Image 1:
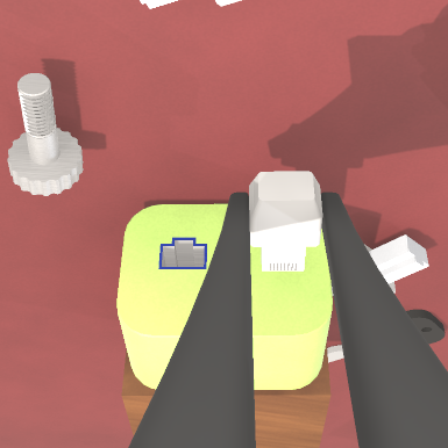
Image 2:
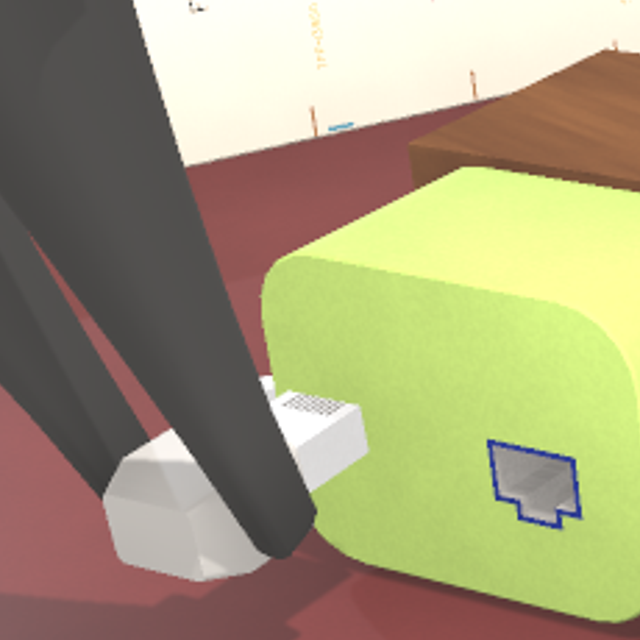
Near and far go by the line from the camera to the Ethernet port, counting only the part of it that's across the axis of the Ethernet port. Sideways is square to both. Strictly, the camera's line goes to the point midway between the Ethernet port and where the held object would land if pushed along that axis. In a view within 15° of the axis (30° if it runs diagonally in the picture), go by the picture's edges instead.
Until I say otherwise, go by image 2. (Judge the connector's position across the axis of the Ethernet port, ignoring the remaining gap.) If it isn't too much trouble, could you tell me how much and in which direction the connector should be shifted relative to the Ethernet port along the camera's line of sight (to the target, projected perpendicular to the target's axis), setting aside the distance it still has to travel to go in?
20.5 mm toward the camera
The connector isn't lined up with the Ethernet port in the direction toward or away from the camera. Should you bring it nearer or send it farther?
Nearer
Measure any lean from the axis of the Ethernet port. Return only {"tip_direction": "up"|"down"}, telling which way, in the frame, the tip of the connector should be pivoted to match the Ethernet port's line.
{"tip_direction": "down"}
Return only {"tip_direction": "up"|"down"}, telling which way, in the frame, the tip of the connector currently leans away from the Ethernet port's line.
{"tip_direction": "up"}
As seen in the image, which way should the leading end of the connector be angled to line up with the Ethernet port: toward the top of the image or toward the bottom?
bottom
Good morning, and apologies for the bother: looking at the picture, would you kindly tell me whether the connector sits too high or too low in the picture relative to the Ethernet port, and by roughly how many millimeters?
Too high, by 19.8 mm
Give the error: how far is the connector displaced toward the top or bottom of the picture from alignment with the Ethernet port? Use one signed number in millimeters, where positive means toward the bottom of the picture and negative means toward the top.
-19.8 mm
